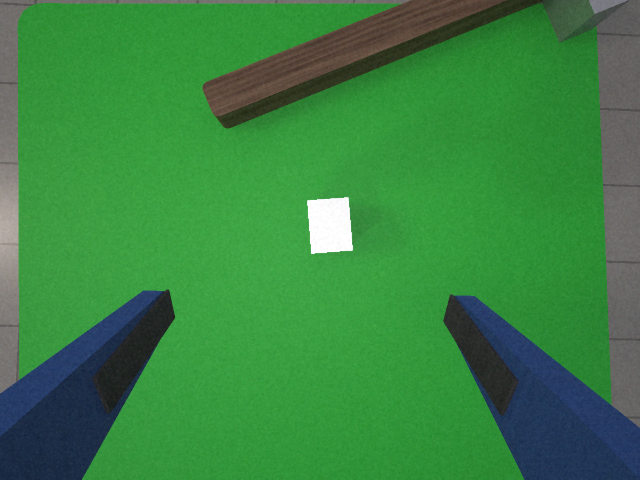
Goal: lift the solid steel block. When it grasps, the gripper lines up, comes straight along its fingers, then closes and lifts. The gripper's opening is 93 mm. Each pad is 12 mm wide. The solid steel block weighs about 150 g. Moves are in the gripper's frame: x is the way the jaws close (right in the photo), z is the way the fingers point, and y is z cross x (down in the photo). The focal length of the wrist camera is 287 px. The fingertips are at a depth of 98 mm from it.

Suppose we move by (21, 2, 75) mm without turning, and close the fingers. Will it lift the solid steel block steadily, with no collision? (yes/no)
yes

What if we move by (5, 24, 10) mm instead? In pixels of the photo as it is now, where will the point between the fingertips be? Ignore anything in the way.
(322, 339)

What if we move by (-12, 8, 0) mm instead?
(275, 323)
